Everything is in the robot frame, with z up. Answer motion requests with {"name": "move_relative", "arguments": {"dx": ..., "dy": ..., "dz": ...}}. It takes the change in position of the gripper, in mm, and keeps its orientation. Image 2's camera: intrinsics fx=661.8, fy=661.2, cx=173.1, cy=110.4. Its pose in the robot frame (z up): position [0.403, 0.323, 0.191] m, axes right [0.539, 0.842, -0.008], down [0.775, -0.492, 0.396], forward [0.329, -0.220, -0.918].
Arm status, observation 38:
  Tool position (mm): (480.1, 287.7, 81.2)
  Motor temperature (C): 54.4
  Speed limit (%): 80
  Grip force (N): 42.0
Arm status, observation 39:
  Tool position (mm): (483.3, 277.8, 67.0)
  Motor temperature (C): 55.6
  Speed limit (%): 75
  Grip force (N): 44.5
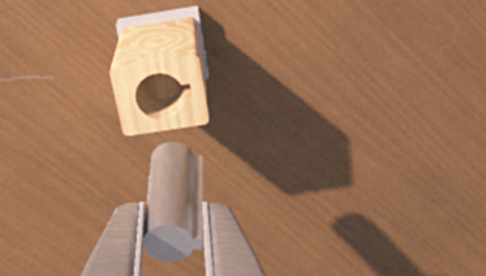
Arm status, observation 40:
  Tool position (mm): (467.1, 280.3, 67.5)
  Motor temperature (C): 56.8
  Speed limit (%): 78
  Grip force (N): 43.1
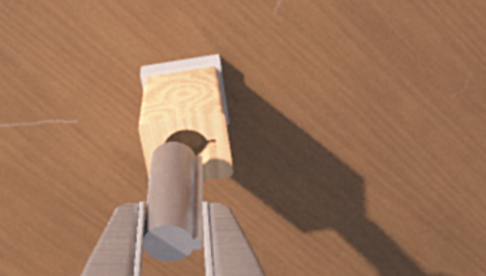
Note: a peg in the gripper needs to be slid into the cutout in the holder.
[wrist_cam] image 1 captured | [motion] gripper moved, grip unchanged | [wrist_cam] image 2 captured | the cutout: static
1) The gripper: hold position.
{"name": "move_relative", "arguments": {"dx": 0.0, "dy": 0.0, "dz": 0.0}}

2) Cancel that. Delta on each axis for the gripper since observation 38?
(-13.0, -7.4, -13.7)
